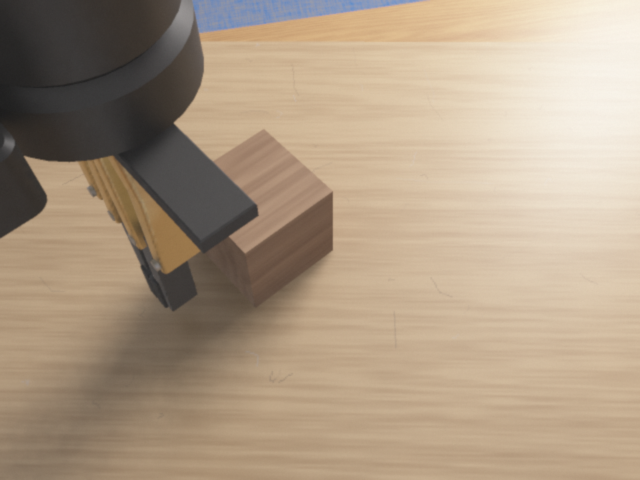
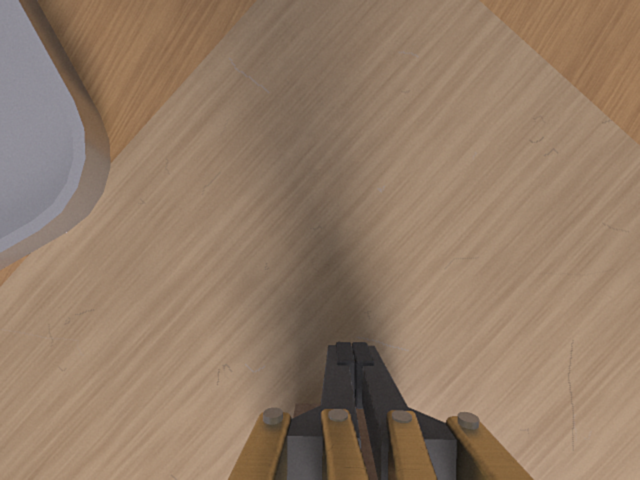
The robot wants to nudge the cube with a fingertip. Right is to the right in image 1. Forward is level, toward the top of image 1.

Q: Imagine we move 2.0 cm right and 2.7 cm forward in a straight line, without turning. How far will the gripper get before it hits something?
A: About 1.9 cm
